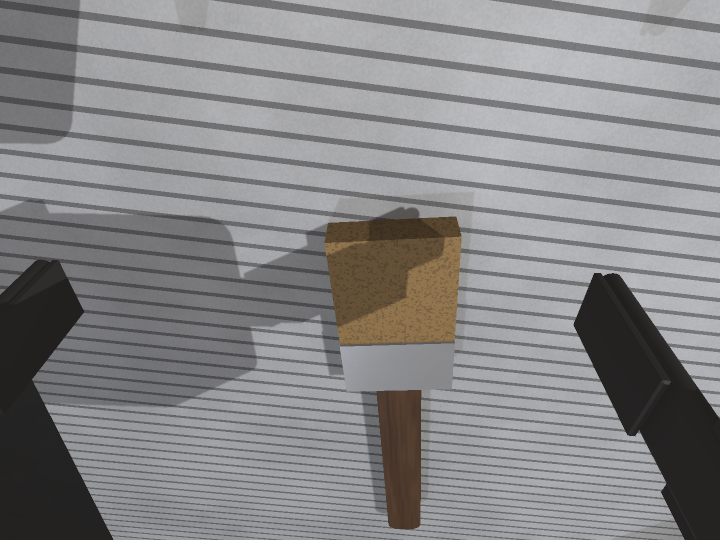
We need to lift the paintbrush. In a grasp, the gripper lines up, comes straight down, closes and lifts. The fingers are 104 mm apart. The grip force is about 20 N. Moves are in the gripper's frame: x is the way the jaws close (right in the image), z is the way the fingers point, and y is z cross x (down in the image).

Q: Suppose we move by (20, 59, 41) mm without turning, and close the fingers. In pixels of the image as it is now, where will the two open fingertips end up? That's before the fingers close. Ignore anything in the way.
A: (252, 342) and (546, 351)

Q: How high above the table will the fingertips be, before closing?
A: 16 mm

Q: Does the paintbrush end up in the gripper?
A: No
